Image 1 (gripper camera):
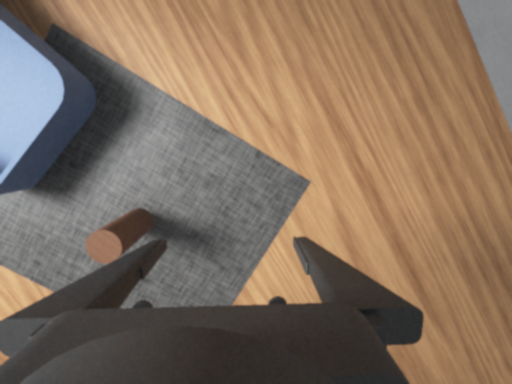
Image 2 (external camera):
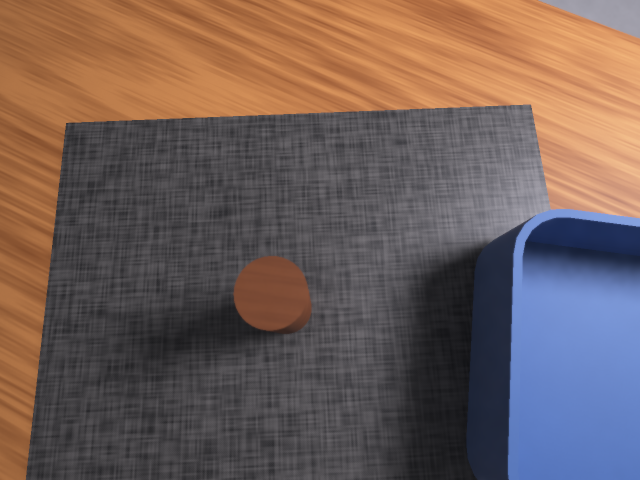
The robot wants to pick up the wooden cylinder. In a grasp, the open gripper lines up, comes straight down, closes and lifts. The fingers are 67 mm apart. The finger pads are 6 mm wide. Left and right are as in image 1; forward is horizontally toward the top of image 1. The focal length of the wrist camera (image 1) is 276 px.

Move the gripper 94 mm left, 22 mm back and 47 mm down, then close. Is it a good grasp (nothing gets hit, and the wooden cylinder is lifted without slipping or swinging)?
No

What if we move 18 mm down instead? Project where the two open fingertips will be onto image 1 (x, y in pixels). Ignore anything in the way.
[175, 232] and [288, 230]

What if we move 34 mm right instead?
[231, 243] and [356, 240]

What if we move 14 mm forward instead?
[165, 217] and [293, 215]

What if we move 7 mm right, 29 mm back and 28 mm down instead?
[193, 271] and [296, 269]

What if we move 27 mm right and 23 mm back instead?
[219, 283] and [340, 280]

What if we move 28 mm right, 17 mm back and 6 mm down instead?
[221, 268] and [339, 266]

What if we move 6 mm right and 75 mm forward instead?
[171, 95] and [309, 95]
